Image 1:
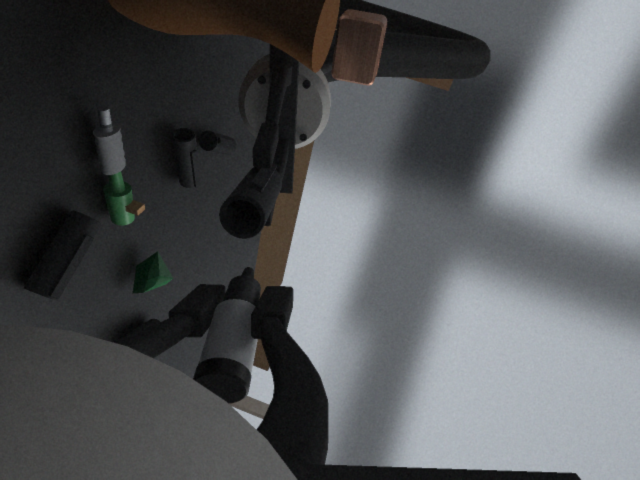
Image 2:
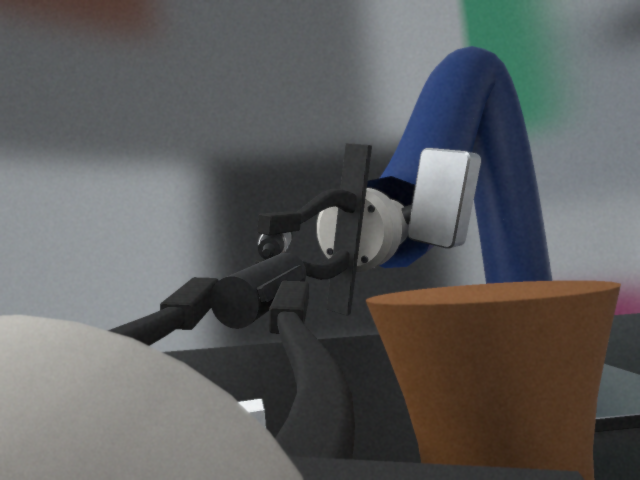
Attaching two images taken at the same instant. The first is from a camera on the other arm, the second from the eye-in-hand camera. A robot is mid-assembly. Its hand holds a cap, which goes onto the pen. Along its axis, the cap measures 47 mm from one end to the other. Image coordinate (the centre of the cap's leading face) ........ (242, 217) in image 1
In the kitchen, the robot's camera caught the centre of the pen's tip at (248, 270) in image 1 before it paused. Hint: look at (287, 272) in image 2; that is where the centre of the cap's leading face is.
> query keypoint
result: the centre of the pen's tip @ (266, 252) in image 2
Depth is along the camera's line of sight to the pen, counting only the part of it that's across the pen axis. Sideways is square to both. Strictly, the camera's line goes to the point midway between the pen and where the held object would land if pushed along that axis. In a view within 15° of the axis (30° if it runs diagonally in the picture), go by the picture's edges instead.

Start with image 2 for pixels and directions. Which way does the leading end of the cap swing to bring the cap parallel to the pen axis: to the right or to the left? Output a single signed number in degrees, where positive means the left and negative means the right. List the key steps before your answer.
Leading end at (287, 272)
30 mm back along its center line: (257, 289)
If it were straight, that would be at (277, 294)
The difference has a component of 20.2 px to the left
At about 2.84 px/mm, that's 20.2 / 2.84 = 7.1 mm
Its back end leans asin(7.1 / 30) = 14° that way, so its leading end points to the right
Answer: 14
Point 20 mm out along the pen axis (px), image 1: (257, 236)
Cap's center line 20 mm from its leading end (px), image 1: (252, 200)
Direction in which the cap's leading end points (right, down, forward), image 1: [-0.04, 0.40, -0.92]
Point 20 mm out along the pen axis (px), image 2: (258, 263)
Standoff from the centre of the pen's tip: 15.3 mm
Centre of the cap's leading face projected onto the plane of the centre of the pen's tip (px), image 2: (291, 263)
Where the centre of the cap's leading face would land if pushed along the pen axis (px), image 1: (234, 244)
